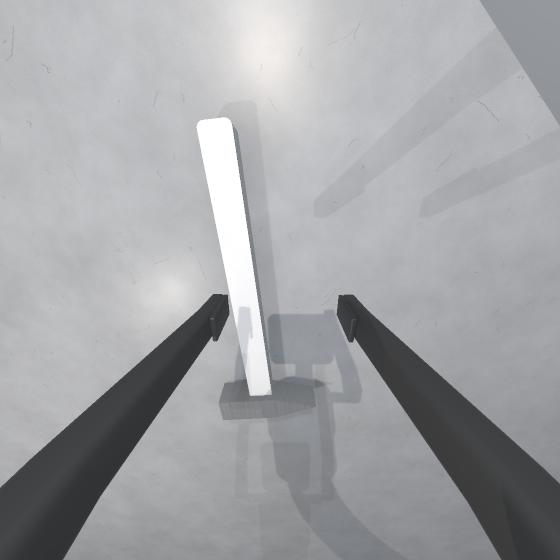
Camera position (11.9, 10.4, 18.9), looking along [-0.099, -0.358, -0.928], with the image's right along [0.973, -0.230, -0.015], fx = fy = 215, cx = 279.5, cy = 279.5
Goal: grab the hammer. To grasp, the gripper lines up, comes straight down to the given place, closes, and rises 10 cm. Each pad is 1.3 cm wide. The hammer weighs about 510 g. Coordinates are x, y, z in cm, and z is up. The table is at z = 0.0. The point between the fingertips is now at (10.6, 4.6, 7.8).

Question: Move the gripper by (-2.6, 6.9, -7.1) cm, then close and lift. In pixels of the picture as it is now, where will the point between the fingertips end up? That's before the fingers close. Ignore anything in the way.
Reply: (231, 192)

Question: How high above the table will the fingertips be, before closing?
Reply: 0.8 cm

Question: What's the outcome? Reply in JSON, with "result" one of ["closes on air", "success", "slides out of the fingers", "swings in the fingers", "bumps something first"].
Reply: {"result": "swings in the fingers"}

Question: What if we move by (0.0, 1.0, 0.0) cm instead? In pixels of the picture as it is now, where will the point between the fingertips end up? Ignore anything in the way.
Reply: (278, 288)

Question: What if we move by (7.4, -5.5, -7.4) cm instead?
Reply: (371, 301)

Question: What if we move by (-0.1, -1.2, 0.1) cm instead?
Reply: (286, 323)

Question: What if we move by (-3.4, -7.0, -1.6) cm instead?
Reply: (260, 380)

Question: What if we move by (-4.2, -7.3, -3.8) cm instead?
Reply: (255, 365)

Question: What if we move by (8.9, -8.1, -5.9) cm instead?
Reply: (395, 331)

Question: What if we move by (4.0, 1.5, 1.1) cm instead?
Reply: (355, 272)

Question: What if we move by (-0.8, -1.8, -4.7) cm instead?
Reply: (278, 297)
